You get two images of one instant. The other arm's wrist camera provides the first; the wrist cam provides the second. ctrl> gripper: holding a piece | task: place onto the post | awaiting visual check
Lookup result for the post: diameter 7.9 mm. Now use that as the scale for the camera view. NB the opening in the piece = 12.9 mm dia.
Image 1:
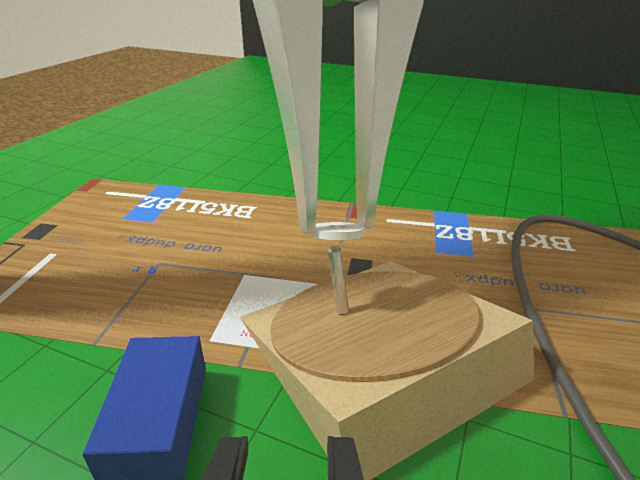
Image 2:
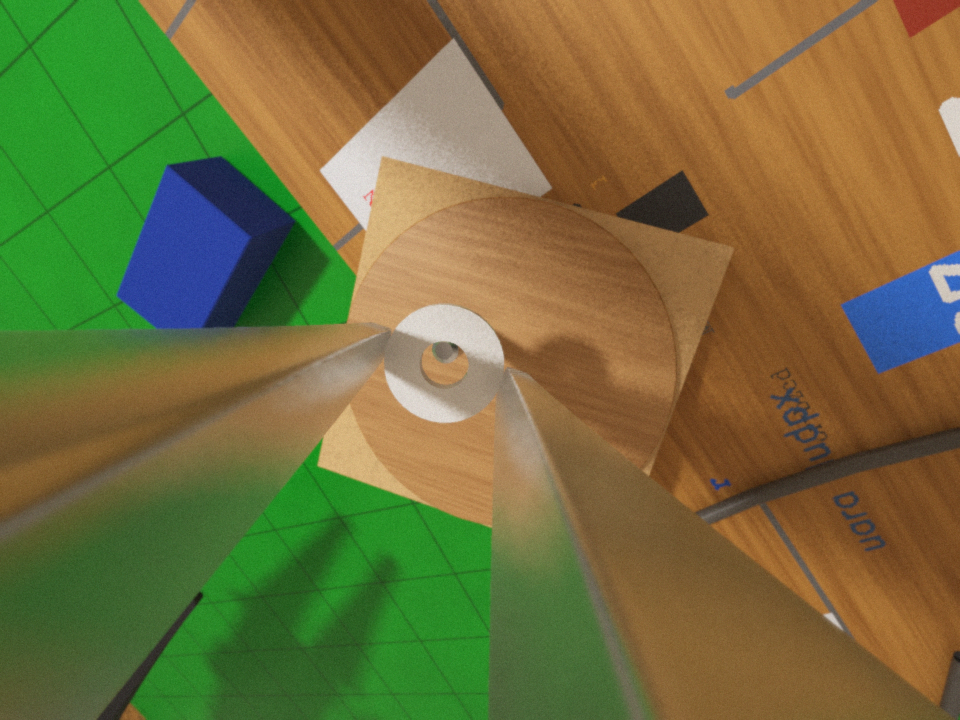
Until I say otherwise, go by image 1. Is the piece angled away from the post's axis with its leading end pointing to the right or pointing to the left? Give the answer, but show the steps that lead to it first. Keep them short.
Leading end at (337, 234)
10 mm back along its center line: (337, 217)
If it were straight, that would be at (335, 218)
The difference has a component of 2.5 px to the right
At about 1.74 px/mm, that's 2.5 / 1.74 = 1.4 mm
Its rear end leans asin(1.4 / 10) = 8° that way, so its leading end points to the left
=> left
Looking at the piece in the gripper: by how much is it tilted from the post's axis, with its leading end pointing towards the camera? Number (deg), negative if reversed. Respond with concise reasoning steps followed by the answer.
Leading end at (337, 234)
10 mm back along its center line: (337, 217)
If it were straight, that would be at (335, 218)
The difference has a component of 0.6 px further from the camera
At about 0.49 px/mm, that's 0.6 / 0.49 = 1.2 mm
Its rear end leans asin(1.2 / 10) = 7° that way, so its leading end points nearer to the camera
=> +7
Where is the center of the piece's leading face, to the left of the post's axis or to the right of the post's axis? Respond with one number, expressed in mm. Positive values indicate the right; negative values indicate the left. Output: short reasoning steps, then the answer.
Leading end at (337, 234), post at (334, 247)
Gap along the axis ≈ 7.5 mm
Pushed straight on, it lands at (338, 246)
Its miss has a component of 4.9 px to the right
Scale that way ≈ 1.71 px/mm
Offset = 4.9 / 1.71 = 2.9 mm
=> +2.9
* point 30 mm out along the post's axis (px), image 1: (327, 198)
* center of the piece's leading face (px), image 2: (445, 361)
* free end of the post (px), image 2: (443, 350)
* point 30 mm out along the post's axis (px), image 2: (409, 372)
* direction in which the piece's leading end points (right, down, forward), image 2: [0.02, -0.21, 0.98]
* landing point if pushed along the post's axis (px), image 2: (452, 356)
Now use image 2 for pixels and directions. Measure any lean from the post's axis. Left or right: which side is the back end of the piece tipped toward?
Right
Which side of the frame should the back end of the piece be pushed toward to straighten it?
Left
